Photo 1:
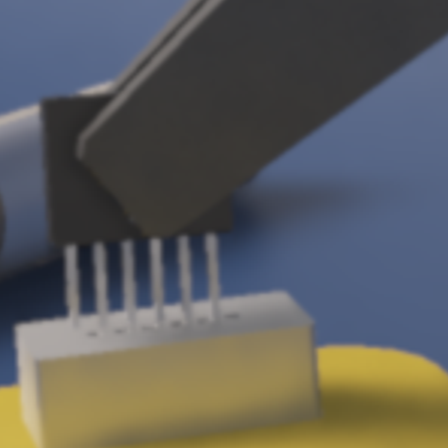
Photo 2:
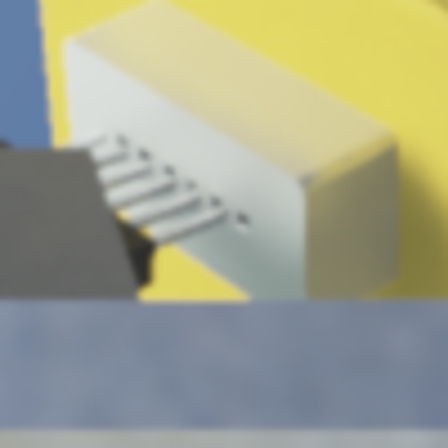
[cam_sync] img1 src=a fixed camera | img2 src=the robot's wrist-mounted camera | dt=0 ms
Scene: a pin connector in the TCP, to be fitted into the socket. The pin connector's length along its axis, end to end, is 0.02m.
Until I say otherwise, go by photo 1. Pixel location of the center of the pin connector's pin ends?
[145, 322]
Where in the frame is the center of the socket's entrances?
[163, 324]
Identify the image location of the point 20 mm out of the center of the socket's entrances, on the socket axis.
[145, 102]
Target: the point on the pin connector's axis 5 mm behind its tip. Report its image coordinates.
[142, 265]
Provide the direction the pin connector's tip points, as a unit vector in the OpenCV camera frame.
[0.06, 0.99, -0.08]
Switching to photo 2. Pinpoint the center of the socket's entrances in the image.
[180, 180]
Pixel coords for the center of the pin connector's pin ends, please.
[160, 174]
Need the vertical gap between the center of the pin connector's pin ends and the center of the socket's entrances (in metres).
0.0004
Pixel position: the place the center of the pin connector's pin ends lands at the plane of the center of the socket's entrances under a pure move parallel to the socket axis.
[165, 171]
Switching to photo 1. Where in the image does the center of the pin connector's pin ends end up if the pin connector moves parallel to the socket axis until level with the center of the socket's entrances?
[146, 327]
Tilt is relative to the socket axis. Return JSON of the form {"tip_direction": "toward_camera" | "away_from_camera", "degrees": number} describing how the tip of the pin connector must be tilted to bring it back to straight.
{"tip_direction": "away_from_camera", "degrees": 7.0}
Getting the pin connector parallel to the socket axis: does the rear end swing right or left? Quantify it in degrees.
1.0° left
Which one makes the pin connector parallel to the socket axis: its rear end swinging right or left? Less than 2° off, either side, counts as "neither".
neither
